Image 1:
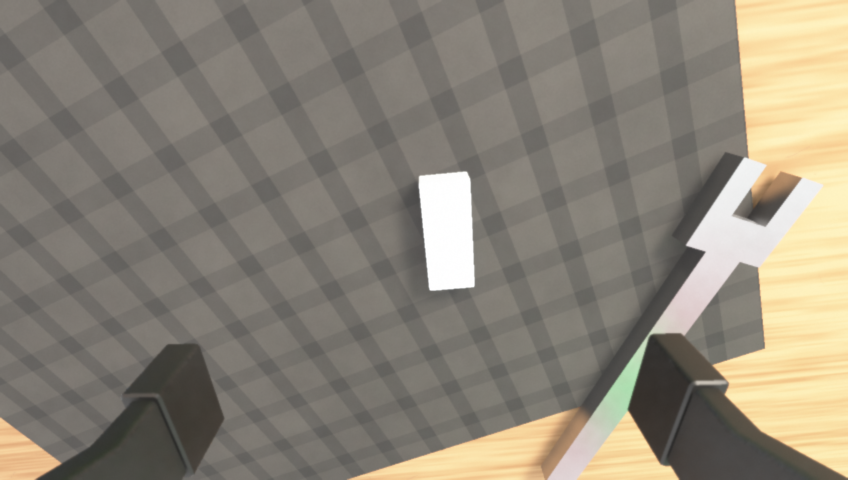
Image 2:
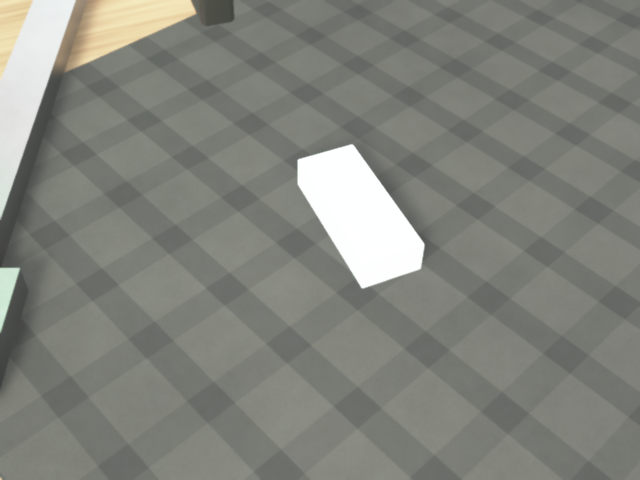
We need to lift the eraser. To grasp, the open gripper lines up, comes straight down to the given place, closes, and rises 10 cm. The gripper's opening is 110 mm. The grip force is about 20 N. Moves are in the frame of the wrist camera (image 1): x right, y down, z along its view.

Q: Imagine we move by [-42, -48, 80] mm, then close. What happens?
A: A finger hits the eraser on the way in.

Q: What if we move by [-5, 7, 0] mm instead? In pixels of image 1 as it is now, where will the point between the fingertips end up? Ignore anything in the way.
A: [406, 406]
